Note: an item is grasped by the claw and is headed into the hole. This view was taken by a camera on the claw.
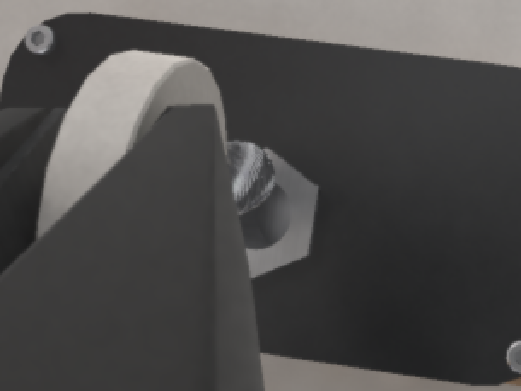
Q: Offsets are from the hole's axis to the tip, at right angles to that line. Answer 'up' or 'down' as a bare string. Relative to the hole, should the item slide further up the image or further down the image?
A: down
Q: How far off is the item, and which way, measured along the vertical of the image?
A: 5 mm toward the top
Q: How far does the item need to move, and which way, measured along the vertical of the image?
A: 5 mm toward the bottom
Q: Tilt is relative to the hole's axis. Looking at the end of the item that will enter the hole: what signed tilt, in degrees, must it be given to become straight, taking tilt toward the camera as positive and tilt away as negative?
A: 6°
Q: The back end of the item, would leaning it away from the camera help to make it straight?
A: Yes
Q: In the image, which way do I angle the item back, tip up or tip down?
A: Tip down
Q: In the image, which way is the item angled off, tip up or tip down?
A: Tip up
